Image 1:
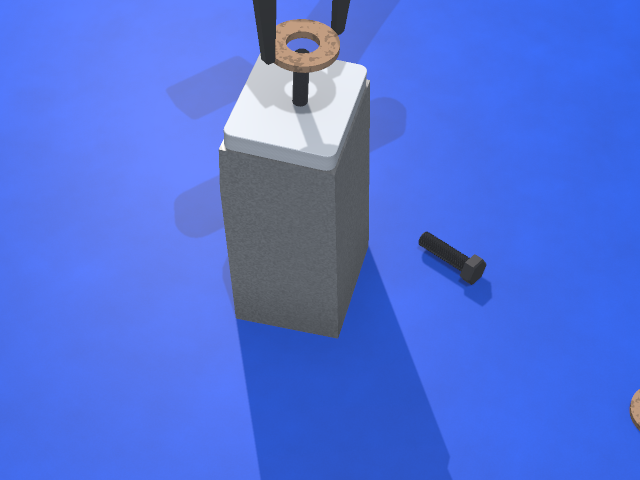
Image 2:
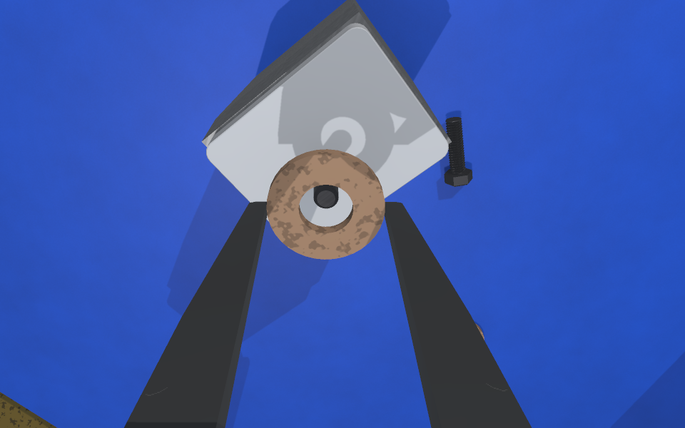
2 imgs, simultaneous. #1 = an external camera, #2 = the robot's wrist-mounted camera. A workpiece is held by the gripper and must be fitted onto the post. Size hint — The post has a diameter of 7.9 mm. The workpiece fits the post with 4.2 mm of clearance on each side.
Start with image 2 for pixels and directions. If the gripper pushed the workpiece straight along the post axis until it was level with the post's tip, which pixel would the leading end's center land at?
[326, 200]
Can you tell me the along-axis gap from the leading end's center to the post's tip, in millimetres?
2
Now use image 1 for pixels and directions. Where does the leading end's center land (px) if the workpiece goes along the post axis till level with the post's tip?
[302, 52]
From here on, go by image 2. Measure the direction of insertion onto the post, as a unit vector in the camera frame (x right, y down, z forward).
[-0.03, -0.46, 0.89]
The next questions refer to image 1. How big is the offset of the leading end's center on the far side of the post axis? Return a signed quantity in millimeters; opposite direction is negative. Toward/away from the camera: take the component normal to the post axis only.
0
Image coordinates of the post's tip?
[302, 52]
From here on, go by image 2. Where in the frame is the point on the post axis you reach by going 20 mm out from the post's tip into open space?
[326, 230]
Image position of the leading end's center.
[326, 203]
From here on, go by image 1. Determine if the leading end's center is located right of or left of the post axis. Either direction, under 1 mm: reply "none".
none
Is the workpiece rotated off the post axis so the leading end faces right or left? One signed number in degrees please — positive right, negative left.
0.0
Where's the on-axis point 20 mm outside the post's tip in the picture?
[303, 18]
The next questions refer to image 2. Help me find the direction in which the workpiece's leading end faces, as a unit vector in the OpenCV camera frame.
[-0.03, -0.47, 0.88]
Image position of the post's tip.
[326, 198]
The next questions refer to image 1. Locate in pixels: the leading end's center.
[302, 49]
